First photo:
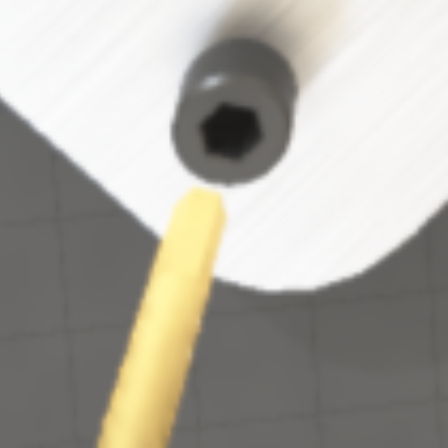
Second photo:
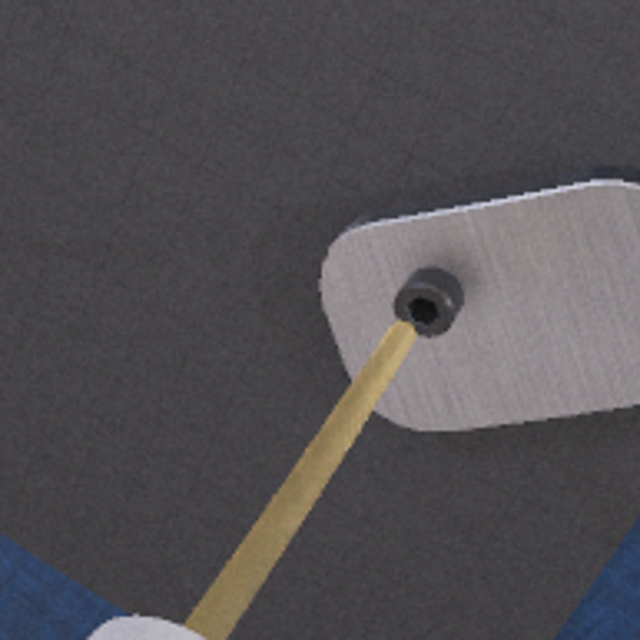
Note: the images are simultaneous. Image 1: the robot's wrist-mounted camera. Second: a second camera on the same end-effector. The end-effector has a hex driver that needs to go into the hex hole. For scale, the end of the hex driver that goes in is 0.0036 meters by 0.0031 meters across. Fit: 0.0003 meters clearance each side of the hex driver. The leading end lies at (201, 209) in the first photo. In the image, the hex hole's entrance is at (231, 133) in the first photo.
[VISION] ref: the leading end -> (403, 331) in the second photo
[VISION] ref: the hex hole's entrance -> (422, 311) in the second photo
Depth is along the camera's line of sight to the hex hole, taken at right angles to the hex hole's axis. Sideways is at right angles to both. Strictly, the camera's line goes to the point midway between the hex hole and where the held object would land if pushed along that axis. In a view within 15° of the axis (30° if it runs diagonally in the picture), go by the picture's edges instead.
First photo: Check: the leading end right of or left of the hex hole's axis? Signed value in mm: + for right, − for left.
-1.0
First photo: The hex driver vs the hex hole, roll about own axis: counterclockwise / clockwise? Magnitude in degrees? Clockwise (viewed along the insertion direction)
0°
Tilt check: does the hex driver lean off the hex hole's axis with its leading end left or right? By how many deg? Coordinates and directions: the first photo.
right, 3°
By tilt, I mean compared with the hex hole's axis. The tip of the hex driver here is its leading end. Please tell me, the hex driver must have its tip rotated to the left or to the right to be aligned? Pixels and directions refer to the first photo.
To the left.
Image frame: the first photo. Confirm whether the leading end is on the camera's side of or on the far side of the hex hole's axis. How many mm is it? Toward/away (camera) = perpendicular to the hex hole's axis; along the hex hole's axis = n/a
far side, 0.8 mm
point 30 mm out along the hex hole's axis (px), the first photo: (177, 417)
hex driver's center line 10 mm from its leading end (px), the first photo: (174, 300)
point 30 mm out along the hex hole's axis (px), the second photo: (344, 430)
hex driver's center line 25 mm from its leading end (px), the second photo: (340, 429)
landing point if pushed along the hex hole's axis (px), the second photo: (422, 303)
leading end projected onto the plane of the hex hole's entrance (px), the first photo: (214, 143)
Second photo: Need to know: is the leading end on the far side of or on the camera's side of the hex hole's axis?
camera's side
